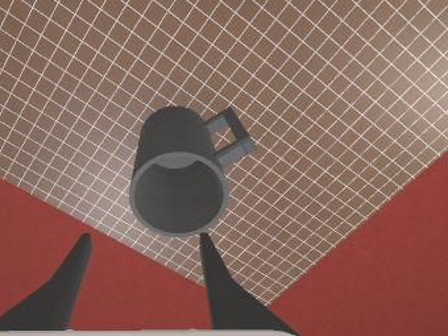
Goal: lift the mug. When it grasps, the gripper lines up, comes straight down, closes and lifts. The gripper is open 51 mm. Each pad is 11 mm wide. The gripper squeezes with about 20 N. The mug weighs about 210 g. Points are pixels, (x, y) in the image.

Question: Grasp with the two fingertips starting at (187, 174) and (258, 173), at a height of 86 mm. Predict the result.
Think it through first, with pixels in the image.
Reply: Way in: clear.
The fingers overlap it by 17 mm from their tips.
Width at the pads: 5 mm
Once gripped, the pads press on it about 10° from head-on.
Weight: about 210 g
Center of mass: (182, 156), 26 mm horizontally from the middle of where it's gripped
The pads can hold that.
Answer: It's held firmly, and lifts cleanly.
